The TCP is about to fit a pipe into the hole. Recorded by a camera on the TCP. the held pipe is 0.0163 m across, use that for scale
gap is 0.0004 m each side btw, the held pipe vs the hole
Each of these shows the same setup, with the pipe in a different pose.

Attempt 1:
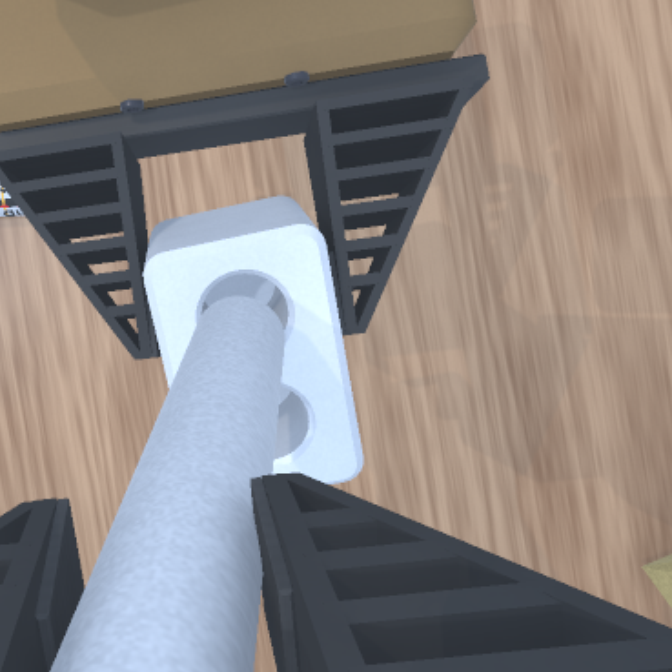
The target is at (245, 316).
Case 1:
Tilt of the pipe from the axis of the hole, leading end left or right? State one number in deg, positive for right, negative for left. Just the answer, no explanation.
9
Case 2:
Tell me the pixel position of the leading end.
(239, 338)
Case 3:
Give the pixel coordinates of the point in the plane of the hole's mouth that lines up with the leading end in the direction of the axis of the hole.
(235, 317)

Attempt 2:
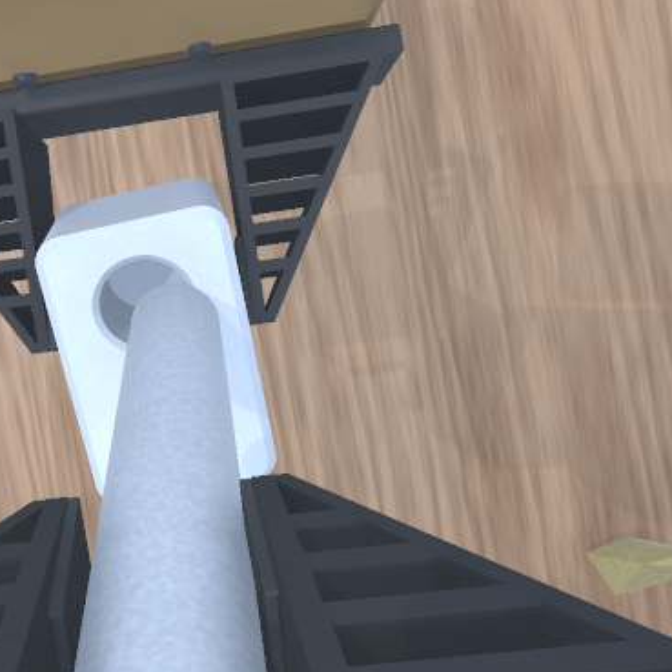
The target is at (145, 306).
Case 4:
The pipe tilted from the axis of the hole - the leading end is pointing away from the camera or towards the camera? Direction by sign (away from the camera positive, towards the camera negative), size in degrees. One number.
-2
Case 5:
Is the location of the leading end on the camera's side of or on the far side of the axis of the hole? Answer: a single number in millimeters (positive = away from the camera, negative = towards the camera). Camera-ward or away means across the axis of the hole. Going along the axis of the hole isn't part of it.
3.6
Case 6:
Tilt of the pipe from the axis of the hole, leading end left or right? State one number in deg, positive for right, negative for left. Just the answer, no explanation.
2
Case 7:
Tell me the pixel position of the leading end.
(175, 325)
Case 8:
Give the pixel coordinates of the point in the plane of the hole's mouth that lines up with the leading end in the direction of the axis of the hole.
(175, 324)

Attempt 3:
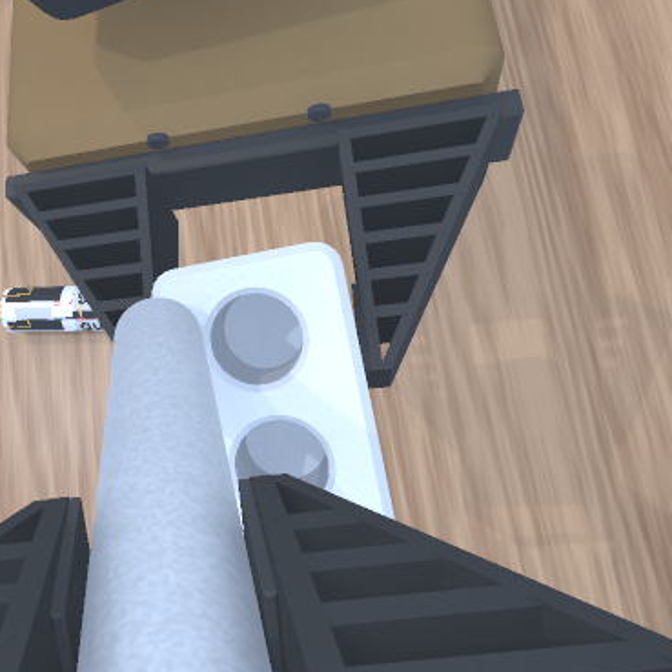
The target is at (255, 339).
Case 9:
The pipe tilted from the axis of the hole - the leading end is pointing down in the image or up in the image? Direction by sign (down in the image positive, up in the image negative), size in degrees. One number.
-15
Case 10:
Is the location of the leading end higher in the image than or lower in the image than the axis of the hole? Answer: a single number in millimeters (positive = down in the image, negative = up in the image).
-0.1
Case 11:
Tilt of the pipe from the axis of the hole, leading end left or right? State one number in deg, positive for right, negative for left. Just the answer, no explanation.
-12
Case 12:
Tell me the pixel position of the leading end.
(158, 339)
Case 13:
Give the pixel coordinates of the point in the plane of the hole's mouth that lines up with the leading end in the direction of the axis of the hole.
(163, 336)
